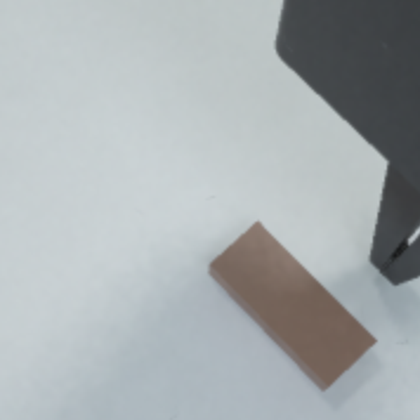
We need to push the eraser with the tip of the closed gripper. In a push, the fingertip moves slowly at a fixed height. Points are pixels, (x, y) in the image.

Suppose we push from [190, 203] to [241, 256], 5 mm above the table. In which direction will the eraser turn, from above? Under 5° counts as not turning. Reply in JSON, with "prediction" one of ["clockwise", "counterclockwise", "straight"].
{"prediction": "straight"}
